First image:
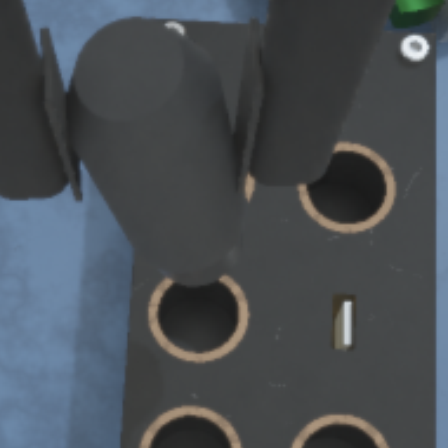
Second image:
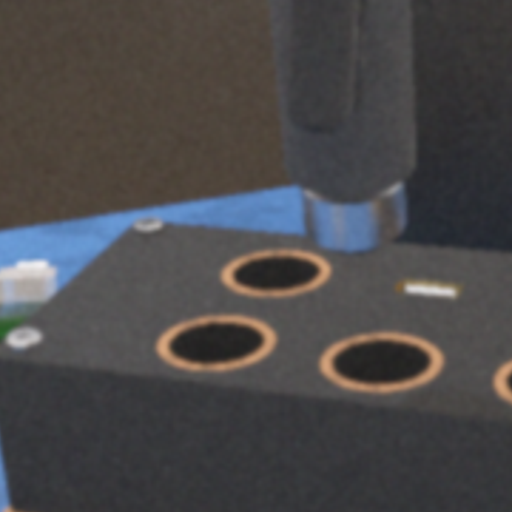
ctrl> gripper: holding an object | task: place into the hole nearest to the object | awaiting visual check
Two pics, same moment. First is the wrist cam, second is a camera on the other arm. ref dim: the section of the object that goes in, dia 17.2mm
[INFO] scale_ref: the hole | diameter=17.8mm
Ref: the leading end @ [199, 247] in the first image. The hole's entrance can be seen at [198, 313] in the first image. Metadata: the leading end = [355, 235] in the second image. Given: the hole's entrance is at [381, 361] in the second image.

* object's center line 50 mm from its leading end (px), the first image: [132, 80]
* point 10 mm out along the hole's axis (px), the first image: [199, 295]
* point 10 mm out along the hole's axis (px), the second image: [379, 310]
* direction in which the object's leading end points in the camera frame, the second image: [0.07, 0.77, 0.63]
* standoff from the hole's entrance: 24.0 mm
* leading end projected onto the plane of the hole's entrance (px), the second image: [360, 360]
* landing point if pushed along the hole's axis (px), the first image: [197, 297]

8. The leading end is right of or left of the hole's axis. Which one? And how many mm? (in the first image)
left, 0.5 mm

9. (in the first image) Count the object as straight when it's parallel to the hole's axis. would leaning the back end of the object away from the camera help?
yes

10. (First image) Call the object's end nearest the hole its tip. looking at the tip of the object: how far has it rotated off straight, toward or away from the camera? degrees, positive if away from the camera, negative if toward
+1.9°

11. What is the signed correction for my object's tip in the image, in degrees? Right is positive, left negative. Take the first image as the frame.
-10.5°

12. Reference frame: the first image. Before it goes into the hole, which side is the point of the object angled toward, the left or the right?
It's angled toward the right.

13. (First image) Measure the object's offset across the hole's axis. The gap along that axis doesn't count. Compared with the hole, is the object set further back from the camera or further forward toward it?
Further back
